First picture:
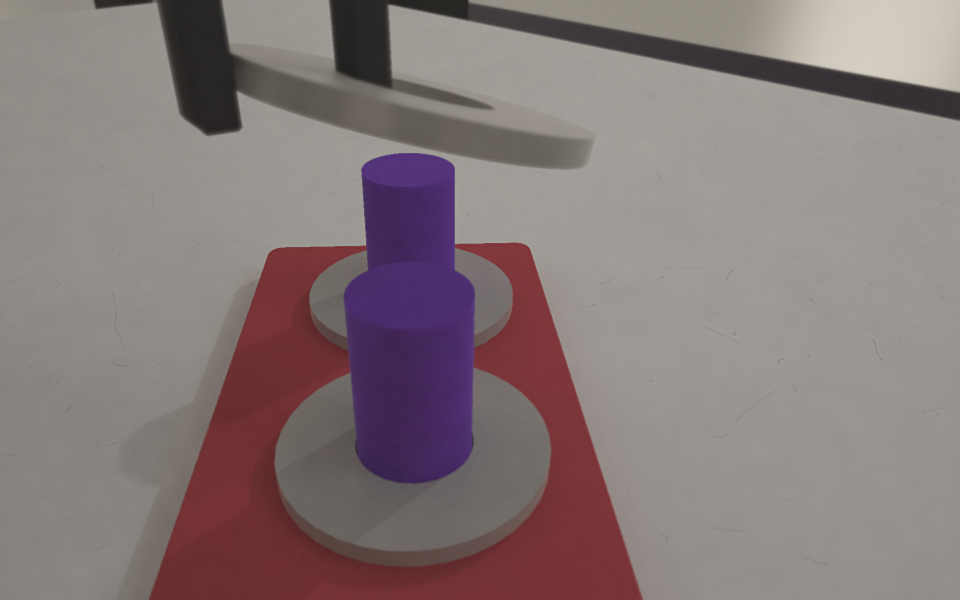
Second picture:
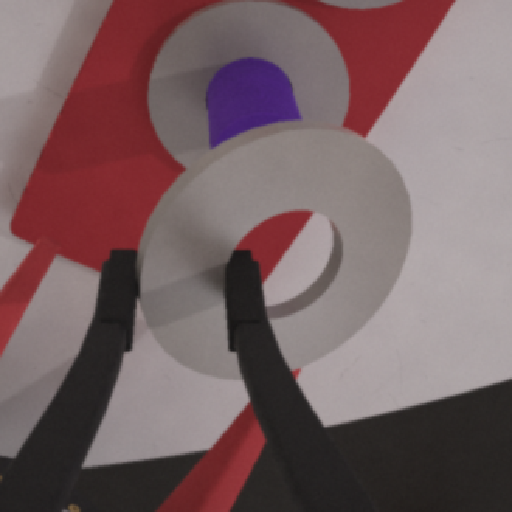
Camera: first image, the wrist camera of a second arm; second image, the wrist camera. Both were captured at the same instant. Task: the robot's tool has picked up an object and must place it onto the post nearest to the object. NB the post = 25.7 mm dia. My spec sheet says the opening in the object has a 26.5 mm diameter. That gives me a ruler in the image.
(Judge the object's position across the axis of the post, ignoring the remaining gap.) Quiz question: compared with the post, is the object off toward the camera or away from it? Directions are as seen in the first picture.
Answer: Toward it

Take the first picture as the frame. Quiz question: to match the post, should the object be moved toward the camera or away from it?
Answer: Away from it

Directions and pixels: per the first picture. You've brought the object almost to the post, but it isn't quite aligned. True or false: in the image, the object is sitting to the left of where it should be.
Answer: False

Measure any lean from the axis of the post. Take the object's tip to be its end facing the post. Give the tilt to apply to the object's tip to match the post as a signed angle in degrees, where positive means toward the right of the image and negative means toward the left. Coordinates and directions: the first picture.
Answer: +13°

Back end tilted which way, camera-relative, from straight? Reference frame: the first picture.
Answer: Away from the camera.
